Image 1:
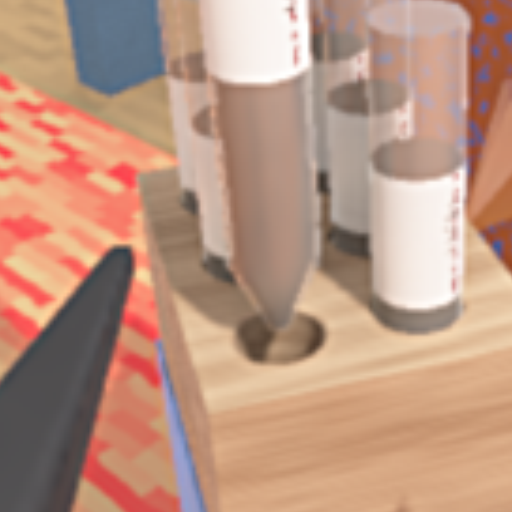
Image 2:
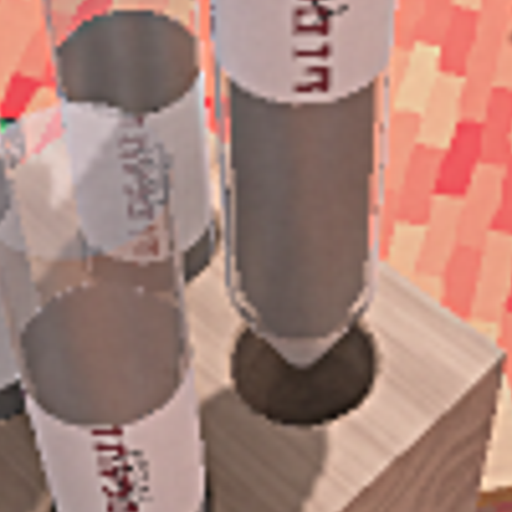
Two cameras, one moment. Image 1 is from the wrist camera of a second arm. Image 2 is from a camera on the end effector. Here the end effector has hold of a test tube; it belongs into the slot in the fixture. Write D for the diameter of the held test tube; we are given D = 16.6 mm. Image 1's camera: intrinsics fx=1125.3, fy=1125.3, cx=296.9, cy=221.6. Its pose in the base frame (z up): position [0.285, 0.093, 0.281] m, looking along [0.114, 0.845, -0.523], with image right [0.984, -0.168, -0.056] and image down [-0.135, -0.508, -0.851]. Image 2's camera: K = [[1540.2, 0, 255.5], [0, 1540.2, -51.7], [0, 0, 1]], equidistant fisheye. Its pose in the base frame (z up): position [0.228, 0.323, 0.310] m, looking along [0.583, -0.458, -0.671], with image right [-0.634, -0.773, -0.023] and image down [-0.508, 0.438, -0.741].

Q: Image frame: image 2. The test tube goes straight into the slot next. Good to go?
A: Yes. It's lined up and straight, so slide it straight in.
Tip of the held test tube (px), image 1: (279, 325)
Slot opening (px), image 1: (279, 334)
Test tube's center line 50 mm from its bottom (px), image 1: (259, 76)
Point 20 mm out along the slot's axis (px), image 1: (271, 243)
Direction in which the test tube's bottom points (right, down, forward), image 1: [0.06, 0.85, 0.52]
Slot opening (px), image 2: (303, 361)
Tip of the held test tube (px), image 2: (301, 351)
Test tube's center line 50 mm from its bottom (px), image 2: (302, 56)
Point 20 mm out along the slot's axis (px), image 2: (303, 262)
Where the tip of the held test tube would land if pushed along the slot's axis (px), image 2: (301, 360)
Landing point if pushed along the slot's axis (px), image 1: (280, 333)
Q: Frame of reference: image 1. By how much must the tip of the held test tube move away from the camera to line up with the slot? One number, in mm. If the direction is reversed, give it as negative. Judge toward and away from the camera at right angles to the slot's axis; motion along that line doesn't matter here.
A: -0.1
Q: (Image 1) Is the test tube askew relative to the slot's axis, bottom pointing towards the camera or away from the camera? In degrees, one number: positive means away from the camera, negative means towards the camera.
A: 0
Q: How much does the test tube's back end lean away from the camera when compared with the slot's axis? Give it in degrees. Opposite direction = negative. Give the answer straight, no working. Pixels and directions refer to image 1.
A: 0
